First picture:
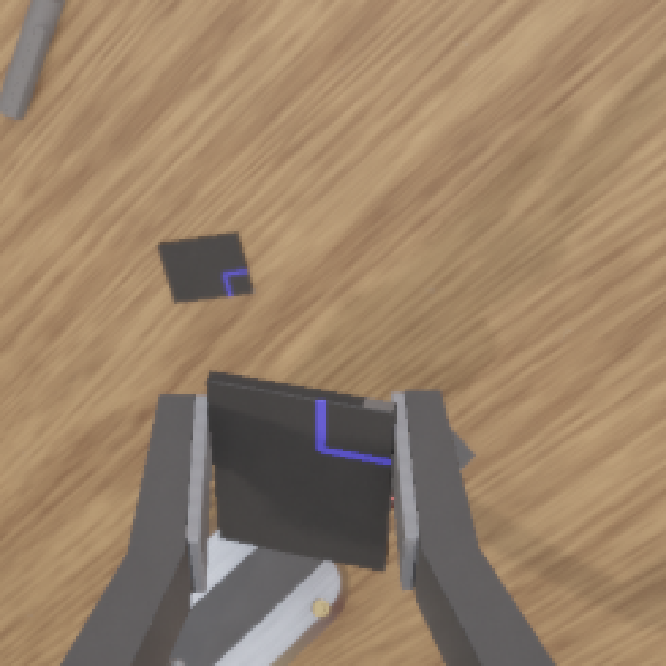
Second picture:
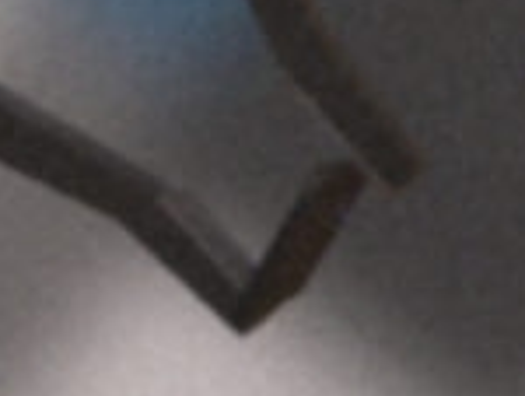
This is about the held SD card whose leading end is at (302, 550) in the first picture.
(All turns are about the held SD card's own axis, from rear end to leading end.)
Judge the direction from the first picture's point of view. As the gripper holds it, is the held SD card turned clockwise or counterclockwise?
Clockwise
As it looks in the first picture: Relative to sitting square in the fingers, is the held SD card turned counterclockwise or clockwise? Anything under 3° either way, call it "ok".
Clockwise
